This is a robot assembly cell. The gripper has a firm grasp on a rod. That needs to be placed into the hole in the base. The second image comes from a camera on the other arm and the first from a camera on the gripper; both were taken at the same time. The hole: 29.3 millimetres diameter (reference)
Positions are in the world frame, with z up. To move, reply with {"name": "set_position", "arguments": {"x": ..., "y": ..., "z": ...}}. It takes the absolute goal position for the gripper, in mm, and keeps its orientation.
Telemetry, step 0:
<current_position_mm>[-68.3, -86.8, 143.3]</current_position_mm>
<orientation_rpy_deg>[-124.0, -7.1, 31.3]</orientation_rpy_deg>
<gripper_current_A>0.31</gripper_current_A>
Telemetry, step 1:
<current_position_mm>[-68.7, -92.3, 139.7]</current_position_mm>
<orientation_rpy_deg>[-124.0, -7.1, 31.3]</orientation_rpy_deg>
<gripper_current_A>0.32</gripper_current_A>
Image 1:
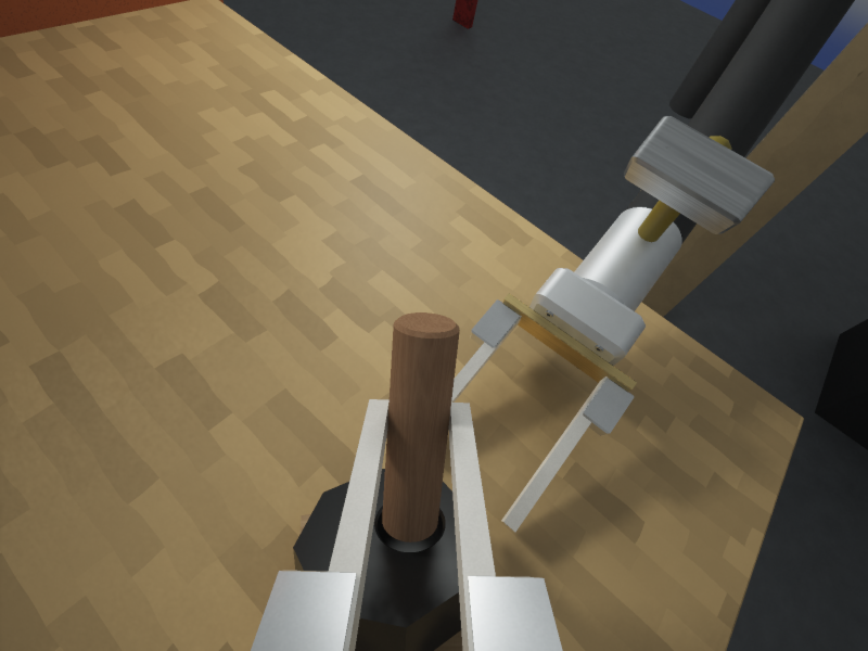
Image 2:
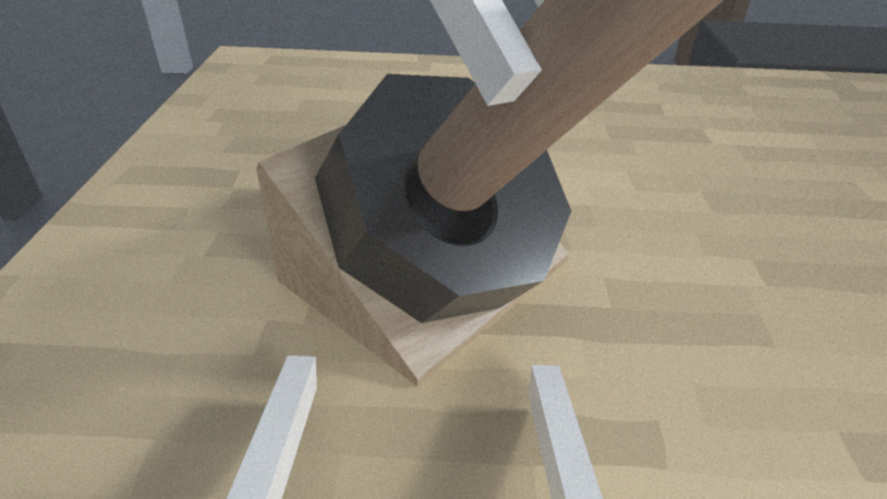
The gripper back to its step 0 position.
{"name": "set_position", "arguments": {"x": -68.3, "y": -86.8, "z": 143.3}}

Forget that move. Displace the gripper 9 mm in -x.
{"name": "set_position", "arguments": {"x": -77.7, "y": -92.3, "z": 139.7}}
